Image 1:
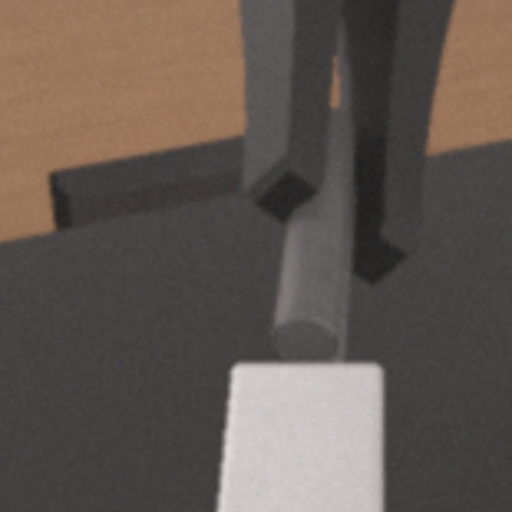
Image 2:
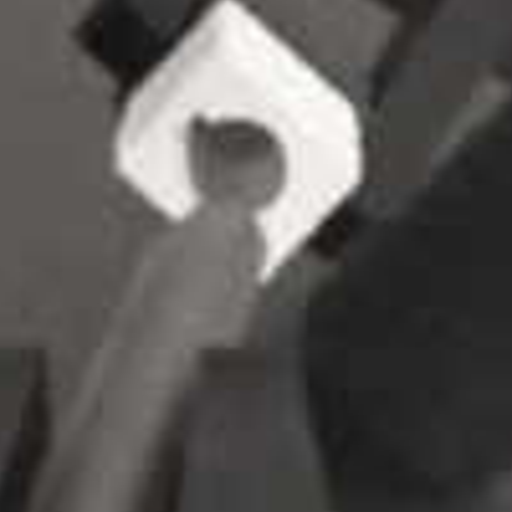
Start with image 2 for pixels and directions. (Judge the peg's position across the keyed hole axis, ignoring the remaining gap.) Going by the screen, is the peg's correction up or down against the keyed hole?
The correction is up on the screen.
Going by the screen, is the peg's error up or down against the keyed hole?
The error is down on the screen.
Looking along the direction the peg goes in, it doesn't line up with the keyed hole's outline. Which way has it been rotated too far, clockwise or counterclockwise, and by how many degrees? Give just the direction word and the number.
counterclockwise 43
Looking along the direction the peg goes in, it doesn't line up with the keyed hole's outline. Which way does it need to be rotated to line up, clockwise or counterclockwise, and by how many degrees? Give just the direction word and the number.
clockwise 43
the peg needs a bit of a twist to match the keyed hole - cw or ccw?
cw
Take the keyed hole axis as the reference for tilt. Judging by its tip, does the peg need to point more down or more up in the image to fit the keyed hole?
down
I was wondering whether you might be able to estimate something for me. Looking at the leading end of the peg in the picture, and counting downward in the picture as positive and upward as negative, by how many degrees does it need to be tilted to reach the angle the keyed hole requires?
+7°
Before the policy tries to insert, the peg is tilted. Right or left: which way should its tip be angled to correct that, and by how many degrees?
Left, 7 degrees
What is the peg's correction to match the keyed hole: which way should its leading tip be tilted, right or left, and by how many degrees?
Left, 7 degrees
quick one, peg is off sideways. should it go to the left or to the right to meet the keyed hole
to the right
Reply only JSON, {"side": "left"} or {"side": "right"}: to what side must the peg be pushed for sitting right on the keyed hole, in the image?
{"side": "right"}
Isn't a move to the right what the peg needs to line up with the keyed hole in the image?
Yes
